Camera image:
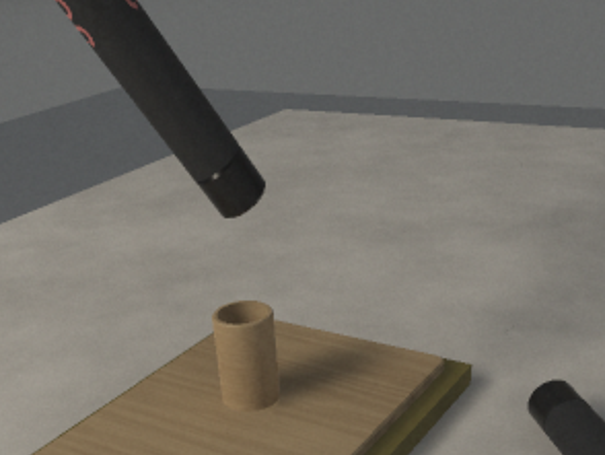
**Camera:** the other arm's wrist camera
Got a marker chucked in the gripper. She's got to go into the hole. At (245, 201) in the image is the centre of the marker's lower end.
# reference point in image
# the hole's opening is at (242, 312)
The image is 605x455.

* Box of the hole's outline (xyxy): [216, 302, 267, 323]
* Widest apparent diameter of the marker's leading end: 47 px
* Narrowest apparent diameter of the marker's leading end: 17 px
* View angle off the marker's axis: 69°
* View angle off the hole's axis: 66°
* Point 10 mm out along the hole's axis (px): (238, 278)
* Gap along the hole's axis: 32 mm
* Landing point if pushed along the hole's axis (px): (256, 318)
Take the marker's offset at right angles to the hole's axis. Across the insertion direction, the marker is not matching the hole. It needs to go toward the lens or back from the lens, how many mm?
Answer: Back from the lens, 5 mm.
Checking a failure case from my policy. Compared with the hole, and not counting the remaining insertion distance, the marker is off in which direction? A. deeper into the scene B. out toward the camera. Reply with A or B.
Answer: B
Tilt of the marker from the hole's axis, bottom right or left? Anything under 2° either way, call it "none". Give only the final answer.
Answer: Right
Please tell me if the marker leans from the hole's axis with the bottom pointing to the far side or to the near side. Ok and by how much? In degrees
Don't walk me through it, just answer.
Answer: Far side, 8°
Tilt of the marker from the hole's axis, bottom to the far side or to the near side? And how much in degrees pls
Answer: Far side, 8°
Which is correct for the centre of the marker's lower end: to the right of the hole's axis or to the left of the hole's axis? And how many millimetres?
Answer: Right, 4 mm
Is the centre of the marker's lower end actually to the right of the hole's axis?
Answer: Yes
